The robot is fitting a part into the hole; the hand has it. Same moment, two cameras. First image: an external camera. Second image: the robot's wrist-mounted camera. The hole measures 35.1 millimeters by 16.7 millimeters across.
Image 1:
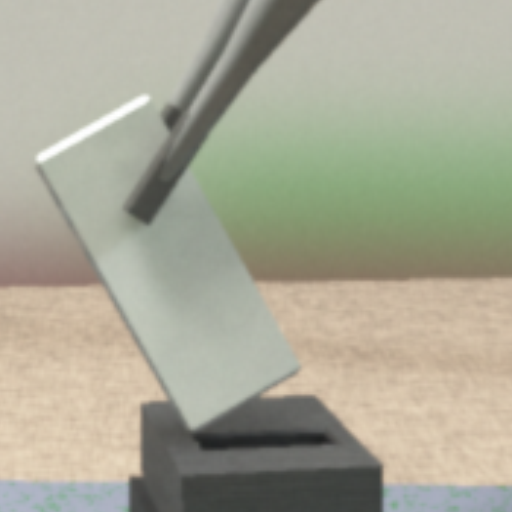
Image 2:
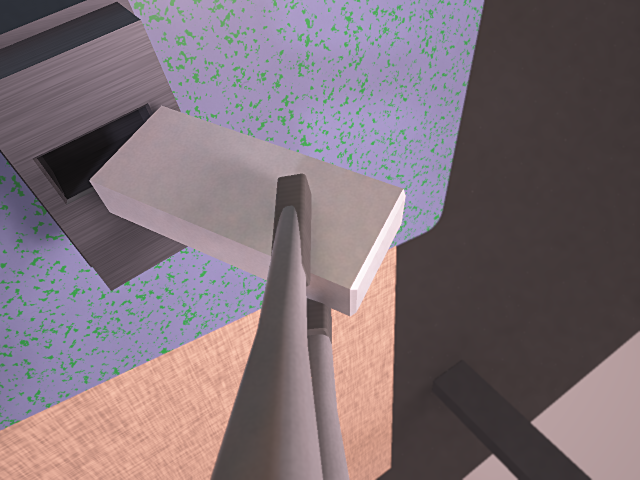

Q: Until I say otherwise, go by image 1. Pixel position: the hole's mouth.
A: (265, 439)
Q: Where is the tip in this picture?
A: (244, 402)
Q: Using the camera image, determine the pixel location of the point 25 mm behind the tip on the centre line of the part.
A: (197, 318)
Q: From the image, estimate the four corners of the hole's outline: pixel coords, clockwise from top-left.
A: (194, 434), (324, 428), (337, 443), (204, 449)
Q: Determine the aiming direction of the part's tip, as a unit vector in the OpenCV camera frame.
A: [0.50, 0.86, 0.08]
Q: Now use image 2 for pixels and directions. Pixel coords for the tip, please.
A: (132, 157)
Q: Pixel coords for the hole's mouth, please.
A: (106, 154)
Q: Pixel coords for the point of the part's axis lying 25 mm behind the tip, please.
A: (200, 183)
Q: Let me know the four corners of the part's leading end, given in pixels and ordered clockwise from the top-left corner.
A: (157, 109), (168, 138), (107, 205), (90, 178)
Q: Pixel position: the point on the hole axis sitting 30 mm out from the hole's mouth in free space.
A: (138, 200)
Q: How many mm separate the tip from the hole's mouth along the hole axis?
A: 10.6 mm
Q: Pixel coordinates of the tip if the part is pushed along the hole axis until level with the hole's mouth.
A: (122, 142)
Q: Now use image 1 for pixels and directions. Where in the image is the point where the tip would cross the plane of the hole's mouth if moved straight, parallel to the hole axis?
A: (244, 441)
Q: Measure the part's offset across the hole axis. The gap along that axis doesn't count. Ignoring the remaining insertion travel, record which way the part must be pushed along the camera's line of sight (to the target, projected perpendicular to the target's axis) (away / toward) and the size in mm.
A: Away, 2.3 mm
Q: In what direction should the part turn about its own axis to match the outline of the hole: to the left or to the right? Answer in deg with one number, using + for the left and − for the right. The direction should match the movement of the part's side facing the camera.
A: 2
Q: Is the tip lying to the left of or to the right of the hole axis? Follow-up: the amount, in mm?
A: Left, 5.5 mm
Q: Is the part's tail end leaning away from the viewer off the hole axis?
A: Yes
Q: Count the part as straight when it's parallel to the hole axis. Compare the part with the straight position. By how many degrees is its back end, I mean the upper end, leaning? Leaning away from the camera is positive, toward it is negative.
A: +7°
